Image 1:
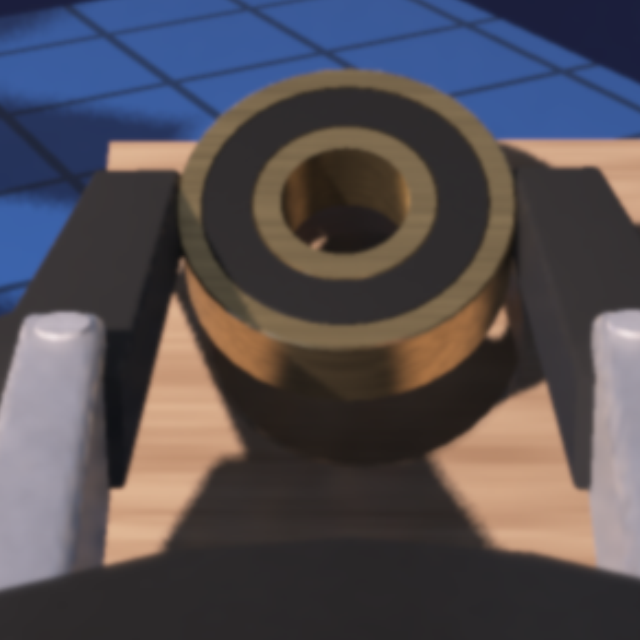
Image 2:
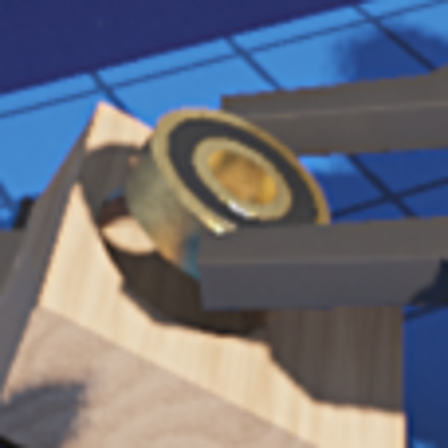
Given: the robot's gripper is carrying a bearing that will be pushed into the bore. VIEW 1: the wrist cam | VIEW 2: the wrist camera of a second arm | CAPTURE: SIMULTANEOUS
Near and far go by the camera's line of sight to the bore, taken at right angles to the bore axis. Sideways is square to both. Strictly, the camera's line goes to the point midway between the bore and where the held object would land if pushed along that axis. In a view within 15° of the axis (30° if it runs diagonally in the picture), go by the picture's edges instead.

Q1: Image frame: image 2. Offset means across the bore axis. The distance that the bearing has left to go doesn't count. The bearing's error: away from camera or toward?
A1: Toward the camera.
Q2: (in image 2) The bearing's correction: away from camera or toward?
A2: Away from the camera.
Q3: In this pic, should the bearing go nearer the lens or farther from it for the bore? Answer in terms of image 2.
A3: Farther
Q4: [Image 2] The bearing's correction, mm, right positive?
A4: 0.8 mm
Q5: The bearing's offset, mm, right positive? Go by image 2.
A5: -0.8 mm
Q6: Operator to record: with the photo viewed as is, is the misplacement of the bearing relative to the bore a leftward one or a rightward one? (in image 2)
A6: Leftward
